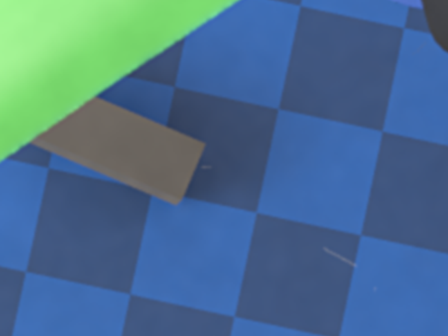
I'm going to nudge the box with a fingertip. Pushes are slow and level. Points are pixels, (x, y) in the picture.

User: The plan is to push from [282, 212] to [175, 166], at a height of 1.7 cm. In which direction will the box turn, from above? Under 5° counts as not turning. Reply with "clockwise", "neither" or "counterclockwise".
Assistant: neither
